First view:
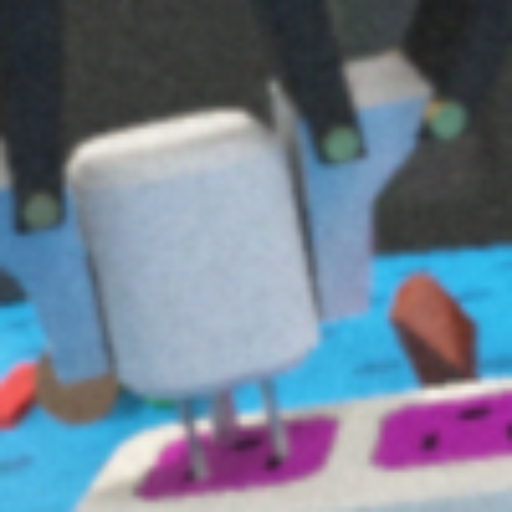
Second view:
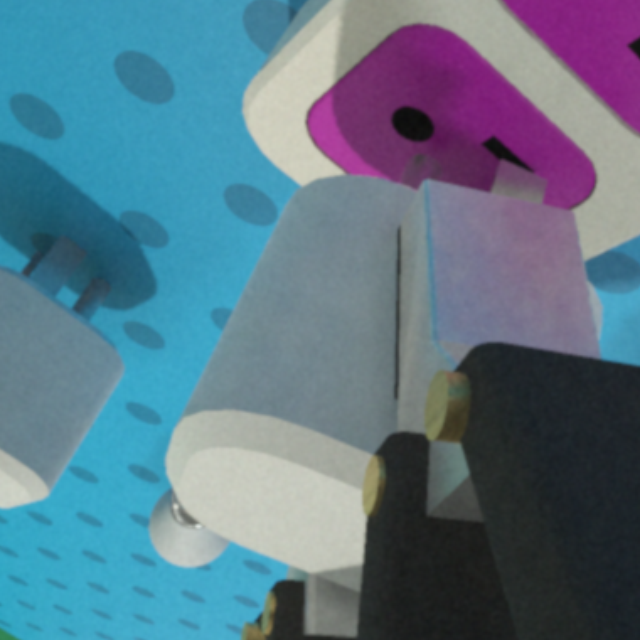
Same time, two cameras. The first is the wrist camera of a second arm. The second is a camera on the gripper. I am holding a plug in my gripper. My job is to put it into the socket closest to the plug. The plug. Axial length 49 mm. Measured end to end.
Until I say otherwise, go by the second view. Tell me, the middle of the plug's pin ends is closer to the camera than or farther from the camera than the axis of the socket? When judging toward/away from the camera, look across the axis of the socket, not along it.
Farther
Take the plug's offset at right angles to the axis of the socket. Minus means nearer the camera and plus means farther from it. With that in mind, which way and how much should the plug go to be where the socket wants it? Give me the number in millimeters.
-2 mm
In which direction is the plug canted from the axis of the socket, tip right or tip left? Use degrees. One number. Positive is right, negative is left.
-2
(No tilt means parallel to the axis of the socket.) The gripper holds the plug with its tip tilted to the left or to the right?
The tip is tilted to the left.
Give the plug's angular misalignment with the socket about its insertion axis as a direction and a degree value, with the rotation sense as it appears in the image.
anticlockwise 20 deg
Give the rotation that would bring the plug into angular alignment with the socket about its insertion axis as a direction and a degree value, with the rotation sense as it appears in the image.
clockwise 20 deg
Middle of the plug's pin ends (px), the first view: (234, 452)
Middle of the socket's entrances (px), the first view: (239, 456)
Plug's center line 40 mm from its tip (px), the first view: (180, 200)
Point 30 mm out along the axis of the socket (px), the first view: (201, 271)
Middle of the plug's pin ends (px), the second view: (467, 184)
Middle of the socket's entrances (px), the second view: (446, 153)
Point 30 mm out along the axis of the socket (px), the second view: (367, 335)
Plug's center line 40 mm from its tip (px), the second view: (375, 458)
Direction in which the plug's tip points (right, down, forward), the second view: [0.25, -0.75, 0.61]
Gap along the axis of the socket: 2 mm
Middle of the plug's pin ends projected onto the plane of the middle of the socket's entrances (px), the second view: (471, 173)
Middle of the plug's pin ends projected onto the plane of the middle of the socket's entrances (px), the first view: (236, 465)
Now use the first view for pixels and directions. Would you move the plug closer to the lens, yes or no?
No
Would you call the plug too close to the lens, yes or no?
Yes
